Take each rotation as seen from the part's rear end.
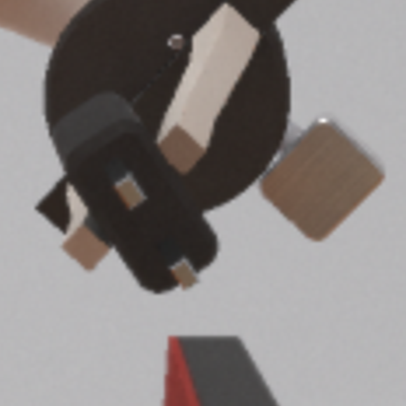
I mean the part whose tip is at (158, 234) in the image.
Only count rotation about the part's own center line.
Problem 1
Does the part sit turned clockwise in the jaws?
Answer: No

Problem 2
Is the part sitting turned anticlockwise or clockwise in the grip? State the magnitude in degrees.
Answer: Anticlockwise, 16.2°
